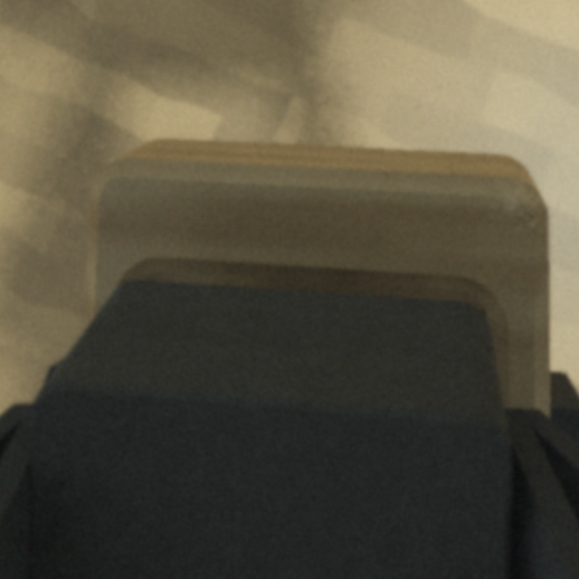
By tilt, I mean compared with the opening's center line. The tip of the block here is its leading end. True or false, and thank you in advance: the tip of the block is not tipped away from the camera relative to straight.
True
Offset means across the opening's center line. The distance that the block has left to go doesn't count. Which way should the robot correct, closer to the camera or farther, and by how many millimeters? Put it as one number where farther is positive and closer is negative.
+3 mm
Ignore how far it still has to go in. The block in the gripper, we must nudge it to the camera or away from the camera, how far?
Away from the camera, 3 mm.
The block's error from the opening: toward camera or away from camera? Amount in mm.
Toward camera, 3 mm.
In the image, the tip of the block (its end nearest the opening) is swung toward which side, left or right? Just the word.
left
